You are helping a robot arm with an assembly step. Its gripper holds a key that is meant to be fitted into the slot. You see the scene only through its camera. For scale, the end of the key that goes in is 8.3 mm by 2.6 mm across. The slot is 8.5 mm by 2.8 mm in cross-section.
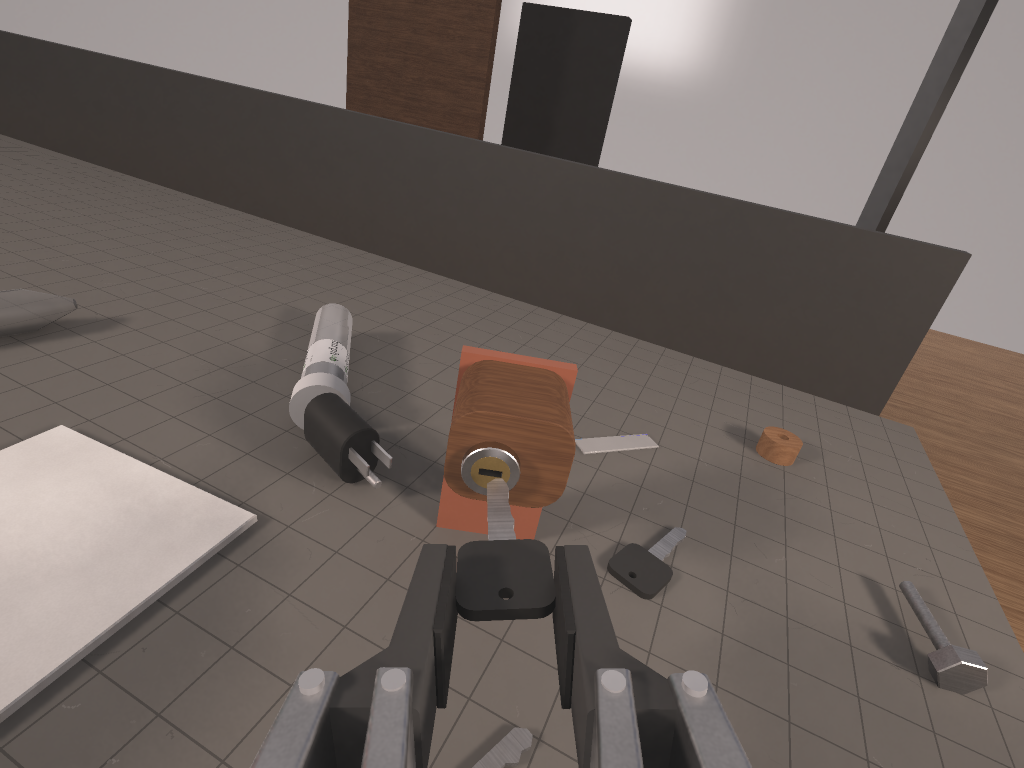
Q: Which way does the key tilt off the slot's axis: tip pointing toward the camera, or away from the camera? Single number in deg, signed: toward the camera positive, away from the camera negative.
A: -4
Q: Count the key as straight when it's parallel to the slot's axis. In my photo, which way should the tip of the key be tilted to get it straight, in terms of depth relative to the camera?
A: Toward the camera
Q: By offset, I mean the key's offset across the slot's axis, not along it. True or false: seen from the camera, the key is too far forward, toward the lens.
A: True
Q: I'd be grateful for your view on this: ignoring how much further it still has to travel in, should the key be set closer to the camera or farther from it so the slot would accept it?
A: farther
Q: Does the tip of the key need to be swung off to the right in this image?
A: Yes.
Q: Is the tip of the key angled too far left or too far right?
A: Too far left
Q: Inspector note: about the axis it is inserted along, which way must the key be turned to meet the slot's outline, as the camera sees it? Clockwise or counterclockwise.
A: clockwise
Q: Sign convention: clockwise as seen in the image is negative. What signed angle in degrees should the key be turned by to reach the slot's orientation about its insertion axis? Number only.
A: -9
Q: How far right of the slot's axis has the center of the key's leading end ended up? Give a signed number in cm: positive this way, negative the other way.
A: 0.31
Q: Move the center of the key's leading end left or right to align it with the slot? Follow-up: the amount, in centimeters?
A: 0.31 cm left
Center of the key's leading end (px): (498, 481)
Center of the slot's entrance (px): (490, 473)
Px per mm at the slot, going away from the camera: 2.2
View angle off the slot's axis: 37°
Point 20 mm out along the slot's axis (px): (487, 510)
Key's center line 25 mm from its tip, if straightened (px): (495, 532)
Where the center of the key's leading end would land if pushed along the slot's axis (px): (499, 470)
